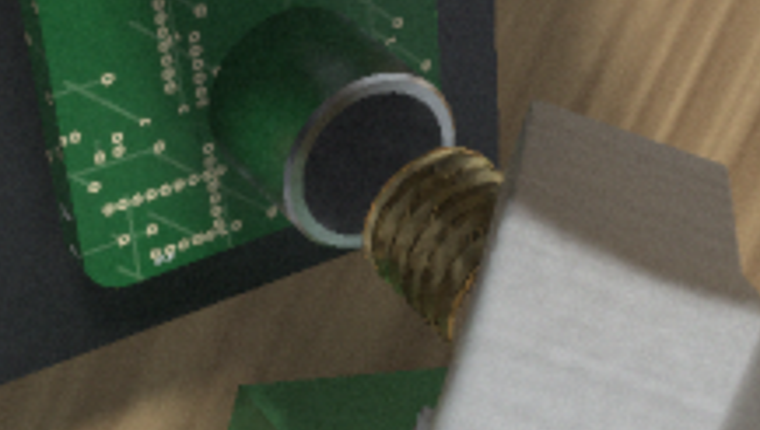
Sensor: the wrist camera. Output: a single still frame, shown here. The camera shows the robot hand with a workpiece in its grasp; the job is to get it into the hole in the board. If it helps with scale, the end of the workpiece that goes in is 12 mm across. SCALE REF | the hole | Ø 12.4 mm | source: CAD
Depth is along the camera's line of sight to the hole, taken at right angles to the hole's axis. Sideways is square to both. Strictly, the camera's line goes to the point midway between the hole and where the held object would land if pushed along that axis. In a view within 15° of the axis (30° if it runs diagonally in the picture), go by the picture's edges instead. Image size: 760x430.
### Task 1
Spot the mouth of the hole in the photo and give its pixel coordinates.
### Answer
[373, 164]
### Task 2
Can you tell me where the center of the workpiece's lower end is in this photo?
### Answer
[424, 208]
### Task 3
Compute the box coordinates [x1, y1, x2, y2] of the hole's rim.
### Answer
[302, 91, 442, 235]
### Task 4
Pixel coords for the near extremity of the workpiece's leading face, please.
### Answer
[388, 176]
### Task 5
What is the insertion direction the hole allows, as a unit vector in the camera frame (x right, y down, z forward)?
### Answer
[-0.57, -0.49, 0.66]
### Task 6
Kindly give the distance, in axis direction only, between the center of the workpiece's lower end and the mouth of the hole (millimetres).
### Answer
7 mm
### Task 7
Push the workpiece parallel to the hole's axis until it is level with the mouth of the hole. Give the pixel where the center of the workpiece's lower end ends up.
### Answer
[376, 164]
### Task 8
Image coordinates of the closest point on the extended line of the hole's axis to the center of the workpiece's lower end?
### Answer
[422, 208]
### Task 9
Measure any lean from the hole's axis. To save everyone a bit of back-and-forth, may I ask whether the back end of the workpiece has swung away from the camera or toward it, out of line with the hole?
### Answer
Away
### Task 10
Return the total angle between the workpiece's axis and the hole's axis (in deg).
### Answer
9°
